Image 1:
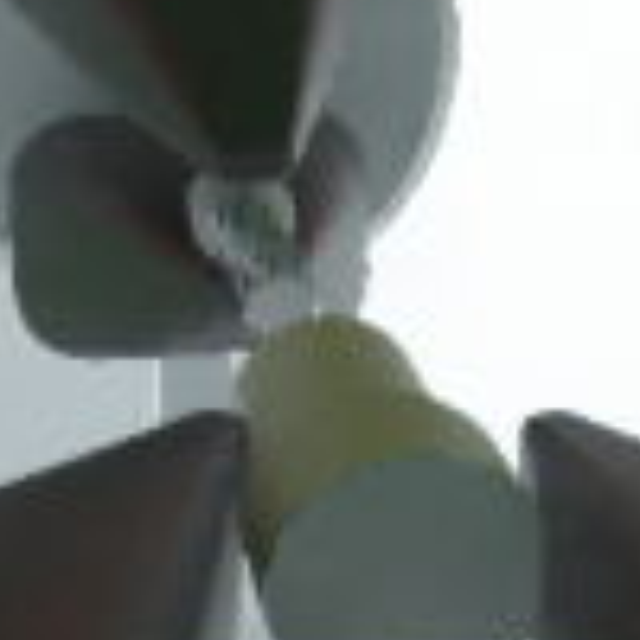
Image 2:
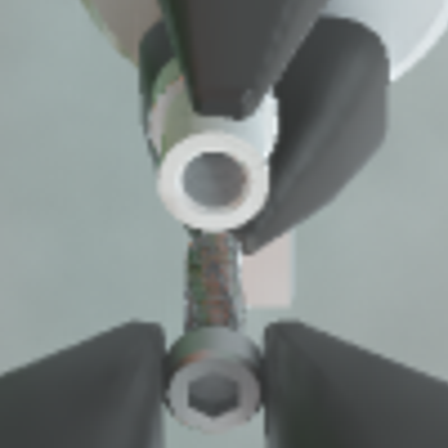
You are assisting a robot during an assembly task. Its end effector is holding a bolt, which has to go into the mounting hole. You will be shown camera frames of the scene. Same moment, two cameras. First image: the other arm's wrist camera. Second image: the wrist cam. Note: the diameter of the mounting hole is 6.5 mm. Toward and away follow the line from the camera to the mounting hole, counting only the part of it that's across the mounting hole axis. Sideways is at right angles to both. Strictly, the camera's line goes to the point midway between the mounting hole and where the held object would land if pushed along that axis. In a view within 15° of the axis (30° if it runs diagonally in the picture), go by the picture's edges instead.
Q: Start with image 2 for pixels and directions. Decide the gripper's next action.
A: It's lined up and straight, so slide it straight in.

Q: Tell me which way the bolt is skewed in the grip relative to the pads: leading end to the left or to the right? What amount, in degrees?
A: 0°
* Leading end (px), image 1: [284, 309]
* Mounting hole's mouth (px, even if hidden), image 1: [325, 401]
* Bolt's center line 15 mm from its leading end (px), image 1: [253, 240]
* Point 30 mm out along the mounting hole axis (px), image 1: [256, 246]
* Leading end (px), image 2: [213, 253]
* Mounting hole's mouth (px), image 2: [213, 182]
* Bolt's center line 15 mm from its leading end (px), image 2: [213, 333]
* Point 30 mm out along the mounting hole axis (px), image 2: [213, 325]
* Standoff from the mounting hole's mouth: 16.3 mm
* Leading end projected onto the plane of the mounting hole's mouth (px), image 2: [213, 182]
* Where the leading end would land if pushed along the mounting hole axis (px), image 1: [325, 401]
